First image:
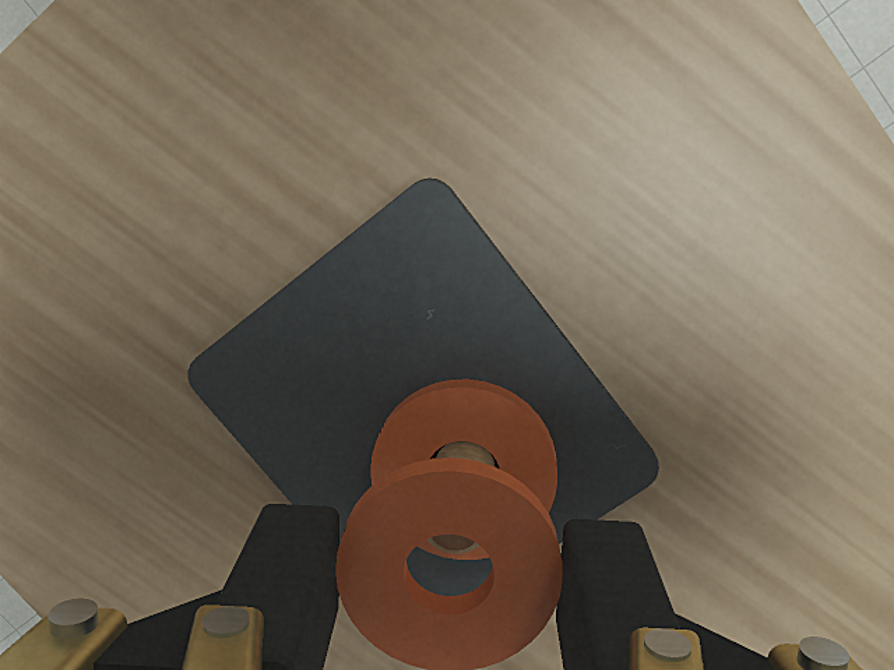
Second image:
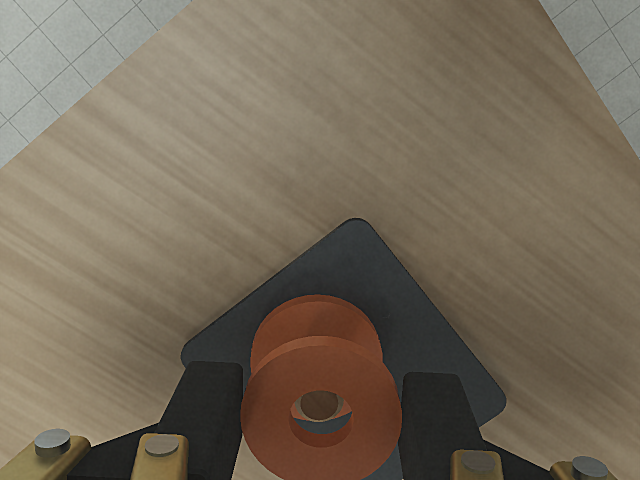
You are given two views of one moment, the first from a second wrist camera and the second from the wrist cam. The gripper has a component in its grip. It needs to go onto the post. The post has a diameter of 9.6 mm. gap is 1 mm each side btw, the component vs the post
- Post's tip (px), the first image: (454, 526)
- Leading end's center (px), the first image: (449, 557)
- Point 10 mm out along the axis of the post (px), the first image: (447, 564)
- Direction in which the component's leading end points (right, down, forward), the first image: [0.03, -0.28, 0.96]
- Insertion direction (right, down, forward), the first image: [0.09, -0.26, 0.96]
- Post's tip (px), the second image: (319, 403)
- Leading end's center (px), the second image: (321, 406)
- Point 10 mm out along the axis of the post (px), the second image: (321, 434)
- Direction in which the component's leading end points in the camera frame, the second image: [0.03, -0.28, 0.96]
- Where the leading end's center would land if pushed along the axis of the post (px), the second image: (320, 393)
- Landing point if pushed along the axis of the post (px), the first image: (452, 540)
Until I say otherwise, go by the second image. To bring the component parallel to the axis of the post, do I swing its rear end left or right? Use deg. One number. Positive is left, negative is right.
-4
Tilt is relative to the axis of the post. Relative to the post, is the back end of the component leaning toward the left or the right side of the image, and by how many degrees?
Toward the left side, 4 degrees
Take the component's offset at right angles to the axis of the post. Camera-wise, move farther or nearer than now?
Farther
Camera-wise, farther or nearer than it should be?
Nearer
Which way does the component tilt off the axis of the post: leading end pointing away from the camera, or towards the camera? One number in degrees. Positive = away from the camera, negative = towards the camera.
1
